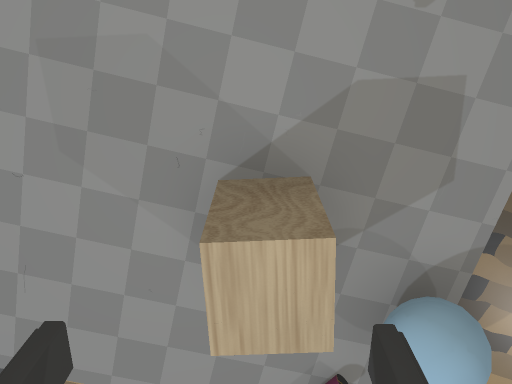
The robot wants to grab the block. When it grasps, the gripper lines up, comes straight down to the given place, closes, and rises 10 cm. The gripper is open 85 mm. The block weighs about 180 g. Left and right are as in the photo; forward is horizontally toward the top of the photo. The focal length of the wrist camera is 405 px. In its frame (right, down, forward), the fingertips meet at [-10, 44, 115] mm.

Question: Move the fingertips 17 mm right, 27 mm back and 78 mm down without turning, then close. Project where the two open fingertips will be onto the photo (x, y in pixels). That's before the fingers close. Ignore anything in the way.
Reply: [182, 279] and [357, 281]

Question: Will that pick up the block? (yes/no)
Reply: yes
